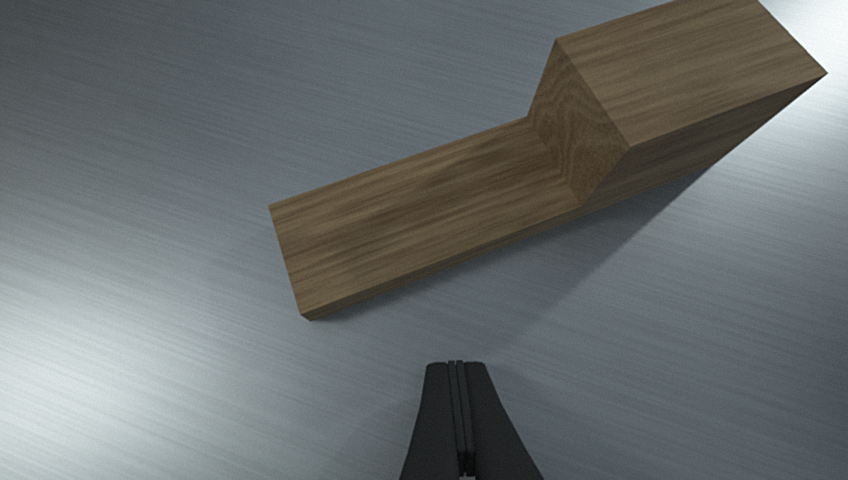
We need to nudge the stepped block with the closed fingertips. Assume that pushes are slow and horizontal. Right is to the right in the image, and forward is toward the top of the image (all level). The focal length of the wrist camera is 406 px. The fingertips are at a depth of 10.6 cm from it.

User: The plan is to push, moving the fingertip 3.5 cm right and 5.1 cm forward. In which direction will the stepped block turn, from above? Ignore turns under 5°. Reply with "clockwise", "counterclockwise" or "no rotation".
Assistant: clockwise
